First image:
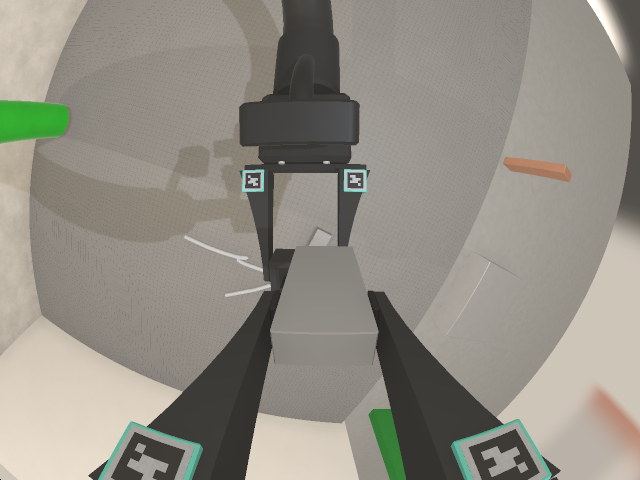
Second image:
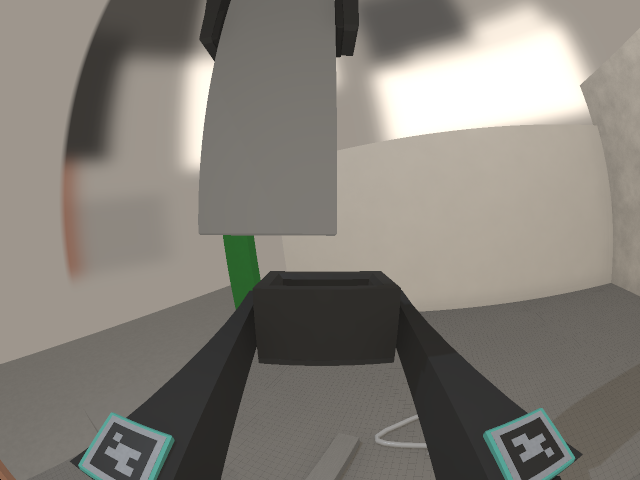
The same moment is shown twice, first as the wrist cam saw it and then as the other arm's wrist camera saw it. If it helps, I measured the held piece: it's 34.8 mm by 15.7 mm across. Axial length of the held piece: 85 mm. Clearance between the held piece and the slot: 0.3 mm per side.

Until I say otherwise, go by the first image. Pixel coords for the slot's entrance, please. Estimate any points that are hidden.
(302, 280)

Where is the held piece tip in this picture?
(324, 257)

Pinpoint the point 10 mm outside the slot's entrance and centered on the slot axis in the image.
(301, 287)

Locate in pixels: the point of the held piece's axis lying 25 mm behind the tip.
(324, 274)

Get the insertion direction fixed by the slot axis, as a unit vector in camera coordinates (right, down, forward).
[0.00, -0.30, 0.95]

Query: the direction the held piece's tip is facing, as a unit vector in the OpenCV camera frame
[0.01, -0.30, 0.95]

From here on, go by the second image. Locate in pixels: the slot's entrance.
(326, 279)

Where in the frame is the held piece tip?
(269, 233)

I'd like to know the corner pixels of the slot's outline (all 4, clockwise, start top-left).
(282, 274), (368, 274), (377, 283), (275, 284)

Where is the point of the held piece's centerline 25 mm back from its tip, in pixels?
(271, 143)

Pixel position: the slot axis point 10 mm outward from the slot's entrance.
(326, 252)

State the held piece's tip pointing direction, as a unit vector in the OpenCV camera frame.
[-0.01, 1.00, 0.07]

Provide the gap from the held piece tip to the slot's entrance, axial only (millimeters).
18.3

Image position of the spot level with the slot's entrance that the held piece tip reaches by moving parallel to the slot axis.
(271, 299)

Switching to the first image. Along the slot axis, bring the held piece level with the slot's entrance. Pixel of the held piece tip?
(324, 247)

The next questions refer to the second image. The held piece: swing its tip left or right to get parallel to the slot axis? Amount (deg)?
0°

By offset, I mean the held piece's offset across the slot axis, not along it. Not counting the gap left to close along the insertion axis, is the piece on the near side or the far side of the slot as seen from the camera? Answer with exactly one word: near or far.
near

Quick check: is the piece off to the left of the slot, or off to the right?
It's off to the left.

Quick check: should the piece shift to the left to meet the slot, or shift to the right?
It should shift to the right.

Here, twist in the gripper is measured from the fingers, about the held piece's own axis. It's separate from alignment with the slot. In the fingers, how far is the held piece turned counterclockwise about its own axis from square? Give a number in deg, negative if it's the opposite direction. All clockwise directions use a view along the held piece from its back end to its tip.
0

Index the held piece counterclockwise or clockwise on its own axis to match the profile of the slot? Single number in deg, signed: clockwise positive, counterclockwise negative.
0

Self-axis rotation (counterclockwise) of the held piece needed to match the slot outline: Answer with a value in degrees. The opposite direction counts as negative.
0
